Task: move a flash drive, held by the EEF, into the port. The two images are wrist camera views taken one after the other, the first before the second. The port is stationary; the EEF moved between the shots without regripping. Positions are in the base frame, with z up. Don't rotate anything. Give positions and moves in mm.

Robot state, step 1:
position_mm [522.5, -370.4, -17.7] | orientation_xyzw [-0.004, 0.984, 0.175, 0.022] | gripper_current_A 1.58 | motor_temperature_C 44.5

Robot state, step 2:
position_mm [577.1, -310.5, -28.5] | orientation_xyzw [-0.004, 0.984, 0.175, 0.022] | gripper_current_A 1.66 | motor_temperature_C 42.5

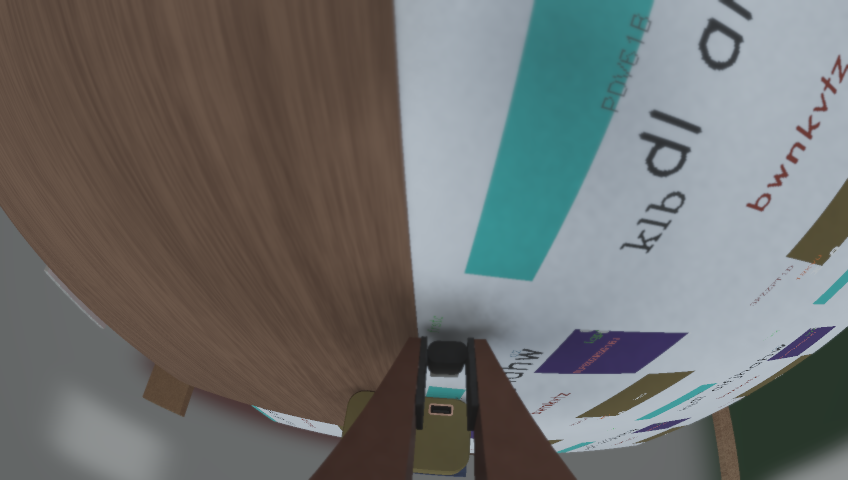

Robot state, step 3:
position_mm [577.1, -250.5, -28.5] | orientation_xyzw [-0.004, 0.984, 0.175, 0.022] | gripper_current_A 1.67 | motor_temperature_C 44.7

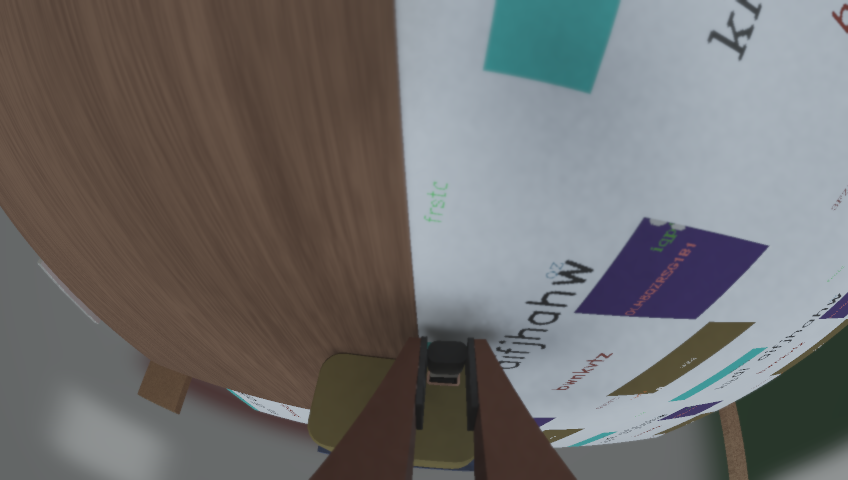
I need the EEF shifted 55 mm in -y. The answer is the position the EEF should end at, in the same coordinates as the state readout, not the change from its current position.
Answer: [577.1, -305.5, -28.5]
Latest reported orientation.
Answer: [-0.004, 0.984, 0.175, 0.022]
